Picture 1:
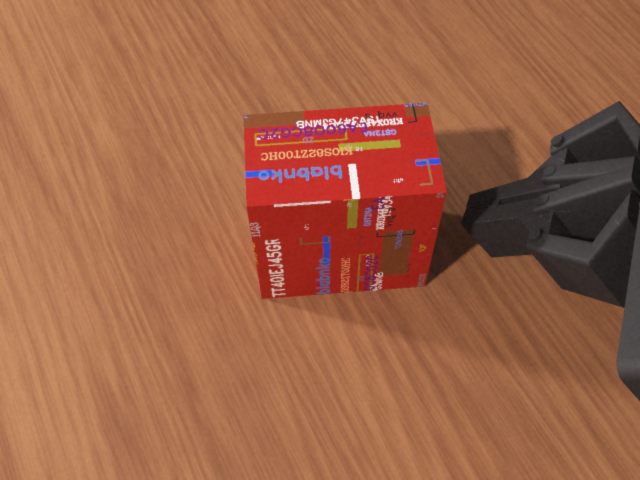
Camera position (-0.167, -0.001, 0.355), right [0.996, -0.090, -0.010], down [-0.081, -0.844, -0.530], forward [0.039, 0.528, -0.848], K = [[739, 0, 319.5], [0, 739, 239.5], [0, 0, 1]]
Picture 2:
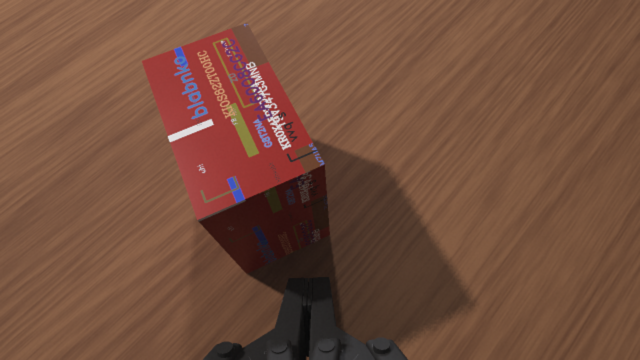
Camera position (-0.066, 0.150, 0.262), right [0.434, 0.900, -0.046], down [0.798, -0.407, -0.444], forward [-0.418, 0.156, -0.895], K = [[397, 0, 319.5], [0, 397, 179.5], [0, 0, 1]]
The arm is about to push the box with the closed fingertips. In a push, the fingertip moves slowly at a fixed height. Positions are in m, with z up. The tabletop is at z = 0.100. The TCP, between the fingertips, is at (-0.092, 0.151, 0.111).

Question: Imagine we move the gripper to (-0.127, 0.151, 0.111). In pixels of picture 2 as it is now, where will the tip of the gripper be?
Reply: (274, 222)

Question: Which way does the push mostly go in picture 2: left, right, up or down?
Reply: up

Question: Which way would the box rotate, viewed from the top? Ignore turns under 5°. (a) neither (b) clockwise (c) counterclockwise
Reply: a
